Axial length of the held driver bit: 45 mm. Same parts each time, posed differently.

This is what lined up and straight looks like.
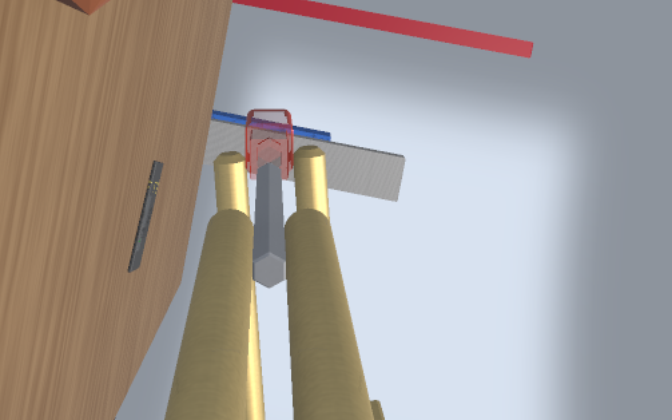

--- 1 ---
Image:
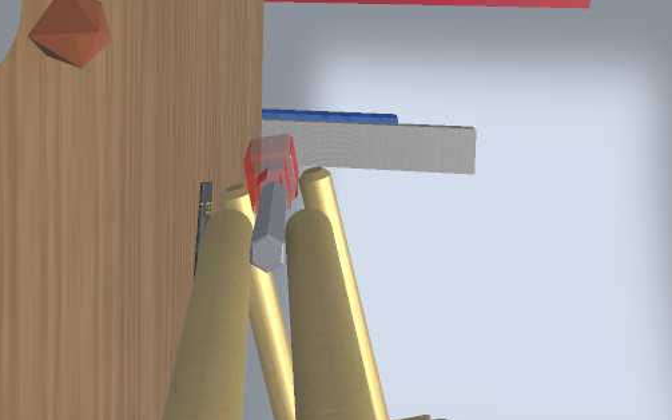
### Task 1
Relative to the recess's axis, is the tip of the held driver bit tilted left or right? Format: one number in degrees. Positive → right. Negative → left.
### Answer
0
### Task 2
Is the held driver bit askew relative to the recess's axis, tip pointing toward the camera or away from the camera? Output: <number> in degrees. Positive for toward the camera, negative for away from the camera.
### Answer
-10
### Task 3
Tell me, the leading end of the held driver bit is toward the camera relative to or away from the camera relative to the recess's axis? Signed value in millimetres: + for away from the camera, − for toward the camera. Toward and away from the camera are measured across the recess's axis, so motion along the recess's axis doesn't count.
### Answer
-2.9
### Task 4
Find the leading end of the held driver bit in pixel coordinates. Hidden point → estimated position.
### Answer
[274, 193]
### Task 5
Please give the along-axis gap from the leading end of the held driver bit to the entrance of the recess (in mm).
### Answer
7.5 mm

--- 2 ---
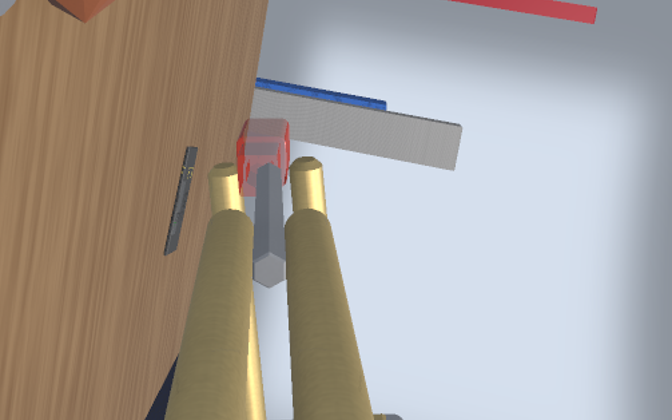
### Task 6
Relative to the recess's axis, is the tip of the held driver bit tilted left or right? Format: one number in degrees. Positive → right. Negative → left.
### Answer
-4
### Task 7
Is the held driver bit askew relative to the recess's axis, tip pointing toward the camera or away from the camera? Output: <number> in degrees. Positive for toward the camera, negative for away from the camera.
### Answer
-4
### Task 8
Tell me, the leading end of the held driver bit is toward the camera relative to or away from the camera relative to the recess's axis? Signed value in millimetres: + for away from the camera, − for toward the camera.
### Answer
-3.1
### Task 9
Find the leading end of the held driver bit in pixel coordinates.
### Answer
[269, 174]
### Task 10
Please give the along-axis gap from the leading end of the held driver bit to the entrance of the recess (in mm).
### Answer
5.0 mm

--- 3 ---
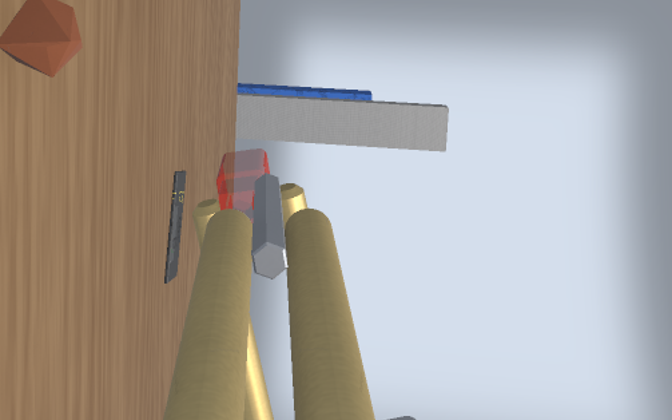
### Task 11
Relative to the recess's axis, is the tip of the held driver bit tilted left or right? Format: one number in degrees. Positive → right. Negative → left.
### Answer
-1
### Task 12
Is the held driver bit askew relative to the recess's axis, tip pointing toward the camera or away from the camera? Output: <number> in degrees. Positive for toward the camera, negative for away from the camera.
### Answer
-9
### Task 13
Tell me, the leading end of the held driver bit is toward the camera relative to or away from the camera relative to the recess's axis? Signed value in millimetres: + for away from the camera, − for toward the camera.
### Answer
-10.0
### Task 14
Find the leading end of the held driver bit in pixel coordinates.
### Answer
[267, 185]
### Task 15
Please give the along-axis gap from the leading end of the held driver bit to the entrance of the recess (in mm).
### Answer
5.2 mm

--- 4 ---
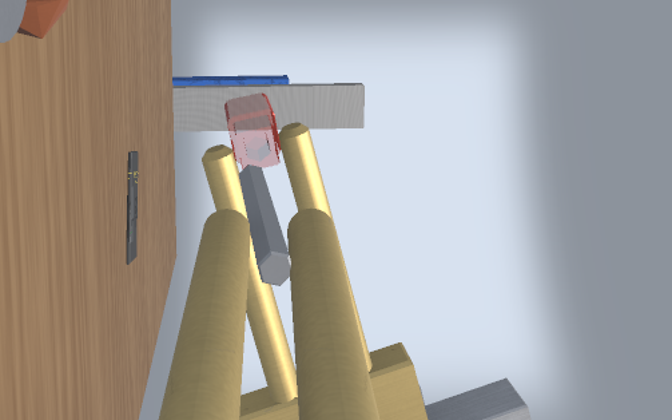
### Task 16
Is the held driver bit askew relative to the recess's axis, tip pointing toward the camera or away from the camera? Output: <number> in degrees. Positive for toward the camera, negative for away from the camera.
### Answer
-5
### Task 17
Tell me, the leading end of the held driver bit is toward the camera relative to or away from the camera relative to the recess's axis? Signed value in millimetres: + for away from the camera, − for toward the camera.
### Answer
+1.0
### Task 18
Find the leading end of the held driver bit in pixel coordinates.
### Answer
[251, 176]
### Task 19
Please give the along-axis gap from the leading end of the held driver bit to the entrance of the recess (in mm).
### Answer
12.4 mm

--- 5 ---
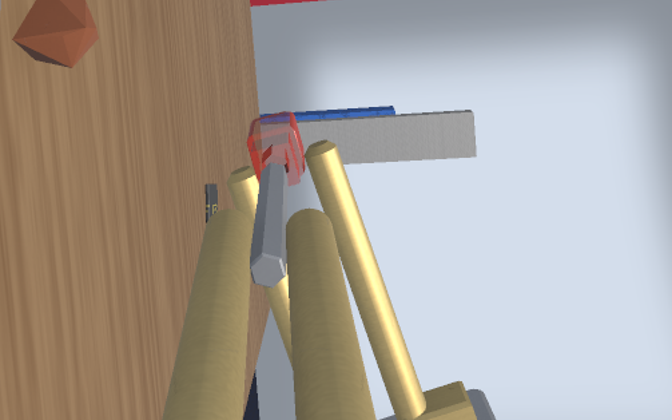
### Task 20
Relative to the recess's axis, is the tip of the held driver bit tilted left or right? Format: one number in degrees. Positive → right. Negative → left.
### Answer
0
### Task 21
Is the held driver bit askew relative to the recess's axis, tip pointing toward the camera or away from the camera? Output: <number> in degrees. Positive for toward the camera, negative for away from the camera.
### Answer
0
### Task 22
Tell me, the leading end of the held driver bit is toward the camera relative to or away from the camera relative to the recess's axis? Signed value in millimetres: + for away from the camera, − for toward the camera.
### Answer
0.0
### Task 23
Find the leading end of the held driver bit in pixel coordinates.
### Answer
[274, 174]
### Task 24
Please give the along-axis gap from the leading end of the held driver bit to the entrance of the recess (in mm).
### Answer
4.4 mm

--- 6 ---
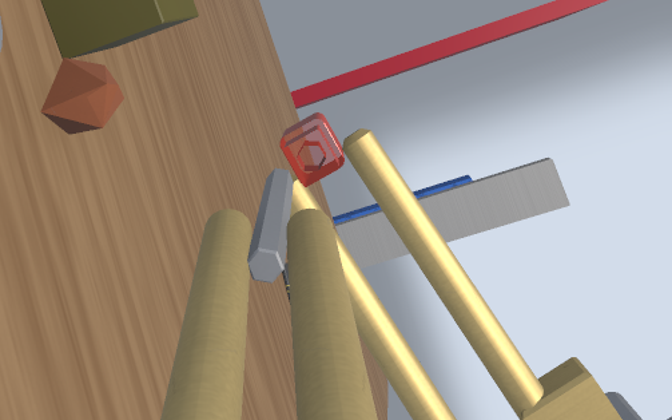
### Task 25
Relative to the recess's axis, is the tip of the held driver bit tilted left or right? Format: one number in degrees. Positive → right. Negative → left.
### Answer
-1
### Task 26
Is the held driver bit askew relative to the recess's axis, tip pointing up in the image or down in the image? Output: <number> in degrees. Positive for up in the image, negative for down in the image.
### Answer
+6
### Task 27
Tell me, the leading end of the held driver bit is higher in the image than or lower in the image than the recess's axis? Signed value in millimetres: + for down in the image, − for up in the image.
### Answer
+4.8
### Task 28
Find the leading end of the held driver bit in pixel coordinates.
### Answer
[280, 180]
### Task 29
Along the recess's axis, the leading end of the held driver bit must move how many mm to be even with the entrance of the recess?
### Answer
Unclear from nearly end-on: about 0 to 9 mm. A look from the side would help.

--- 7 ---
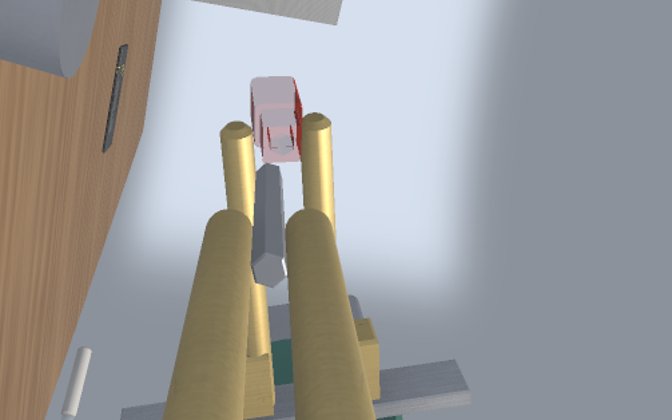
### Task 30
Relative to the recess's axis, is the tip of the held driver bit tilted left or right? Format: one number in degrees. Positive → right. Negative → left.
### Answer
+3
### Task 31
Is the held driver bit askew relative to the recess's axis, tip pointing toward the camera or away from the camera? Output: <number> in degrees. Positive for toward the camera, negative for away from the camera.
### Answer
-17
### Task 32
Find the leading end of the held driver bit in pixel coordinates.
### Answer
[269, 174]
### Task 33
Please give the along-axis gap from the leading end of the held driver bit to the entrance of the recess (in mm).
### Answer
11.7 mm
